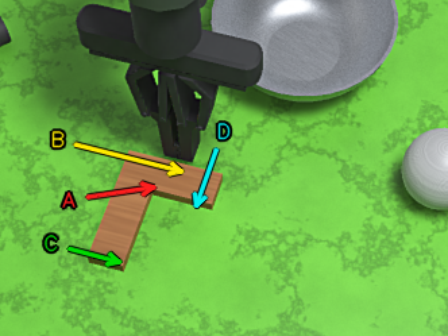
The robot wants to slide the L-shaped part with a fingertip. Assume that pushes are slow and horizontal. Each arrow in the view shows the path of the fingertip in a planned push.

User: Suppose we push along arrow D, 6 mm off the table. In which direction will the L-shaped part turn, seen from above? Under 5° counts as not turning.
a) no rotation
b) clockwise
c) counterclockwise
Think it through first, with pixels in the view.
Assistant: The push goes from (216, 149) to (196, 205).
In the view, it goes mostly down.
The center of mass is at (147, 201).
The push's line passes right of the center of mass.
Pushing down, right of the center of mass, turns it clockwise.
Answer: b
